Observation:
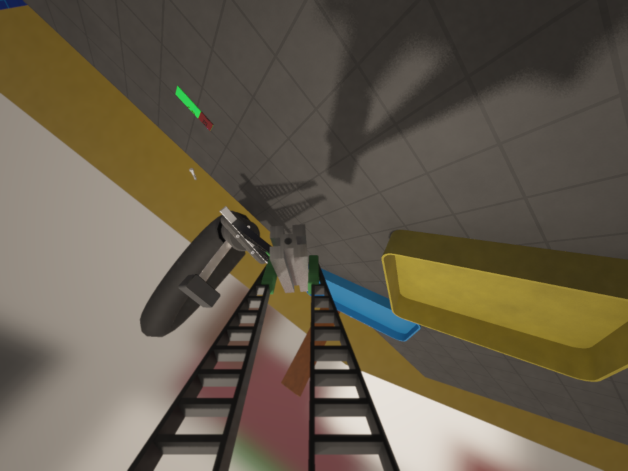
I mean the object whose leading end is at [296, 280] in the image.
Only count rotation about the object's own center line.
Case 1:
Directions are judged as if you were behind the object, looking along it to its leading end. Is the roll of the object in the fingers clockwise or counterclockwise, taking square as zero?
counterclockwise
